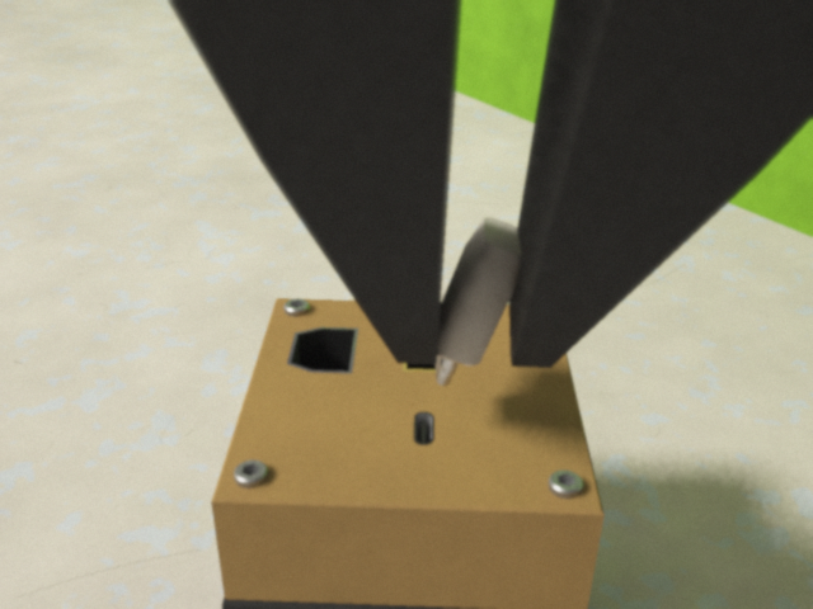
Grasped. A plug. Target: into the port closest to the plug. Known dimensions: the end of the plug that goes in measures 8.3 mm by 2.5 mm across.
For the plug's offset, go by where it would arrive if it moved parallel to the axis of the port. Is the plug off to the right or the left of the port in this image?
The right

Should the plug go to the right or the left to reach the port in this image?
The left

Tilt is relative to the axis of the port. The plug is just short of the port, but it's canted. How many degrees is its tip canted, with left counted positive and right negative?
+18°

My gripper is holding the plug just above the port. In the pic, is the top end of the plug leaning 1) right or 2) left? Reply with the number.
1

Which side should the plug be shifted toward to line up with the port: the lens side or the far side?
the lens side
